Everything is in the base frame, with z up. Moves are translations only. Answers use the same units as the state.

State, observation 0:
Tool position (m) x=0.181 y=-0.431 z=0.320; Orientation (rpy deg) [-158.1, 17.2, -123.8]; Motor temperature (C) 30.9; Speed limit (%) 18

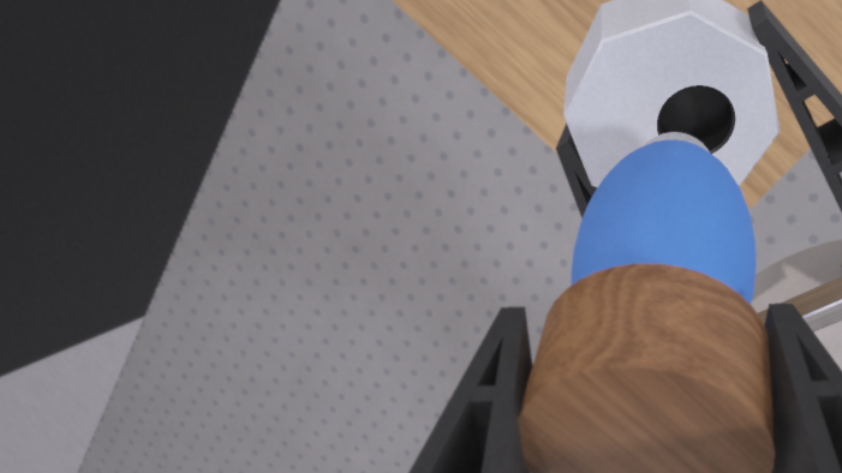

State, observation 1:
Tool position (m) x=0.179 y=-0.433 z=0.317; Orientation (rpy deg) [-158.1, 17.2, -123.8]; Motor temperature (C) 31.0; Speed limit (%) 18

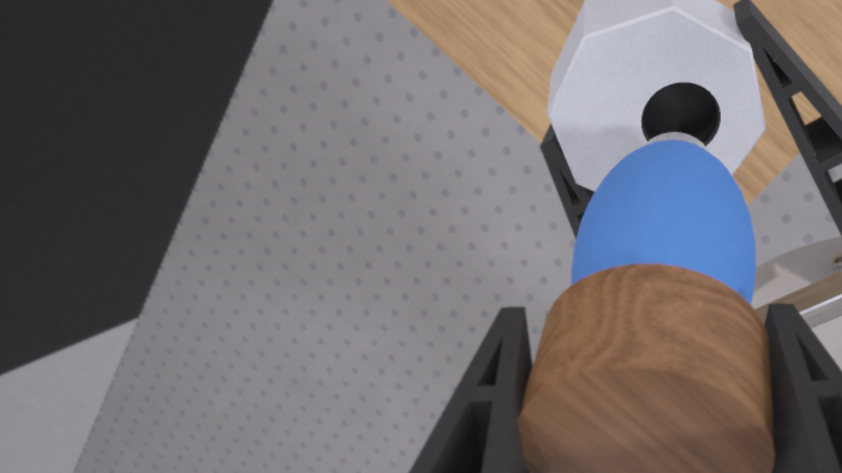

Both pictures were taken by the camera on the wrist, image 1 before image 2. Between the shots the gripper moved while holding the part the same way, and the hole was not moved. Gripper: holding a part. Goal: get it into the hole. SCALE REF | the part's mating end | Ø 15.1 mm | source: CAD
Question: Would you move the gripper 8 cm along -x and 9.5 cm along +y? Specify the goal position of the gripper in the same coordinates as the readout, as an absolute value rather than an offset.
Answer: x=0.099 y=-0.338 z=0.317

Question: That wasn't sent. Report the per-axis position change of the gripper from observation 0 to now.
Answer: x=-0.002 y=-0.002 z=-0.003
